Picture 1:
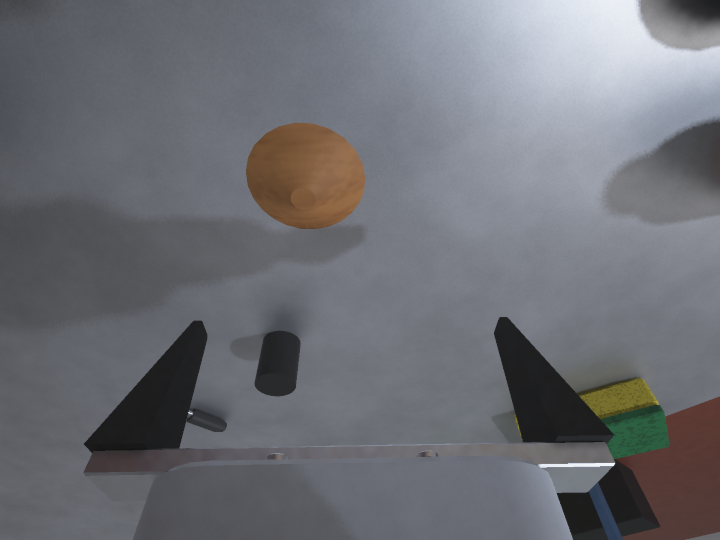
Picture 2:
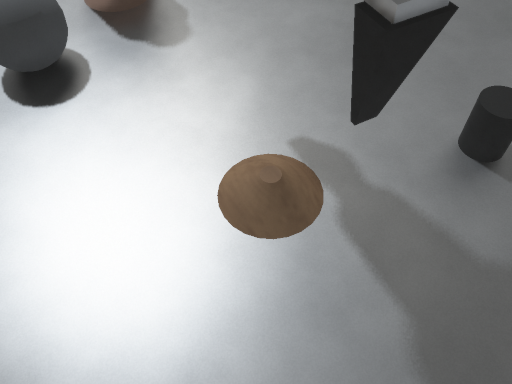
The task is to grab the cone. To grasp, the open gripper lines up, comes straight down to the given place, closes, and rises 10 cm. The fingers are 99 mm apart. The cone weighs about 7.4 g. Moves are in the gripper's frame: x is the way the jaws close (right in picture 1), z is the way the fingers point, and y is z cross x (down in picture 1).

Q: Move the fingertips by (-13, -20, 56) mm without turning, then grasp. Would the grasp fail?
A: Yes

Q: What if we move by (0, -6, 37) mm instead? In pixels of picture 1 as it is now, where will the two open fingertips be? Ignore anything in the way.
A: (226, 244) and (474, 242)
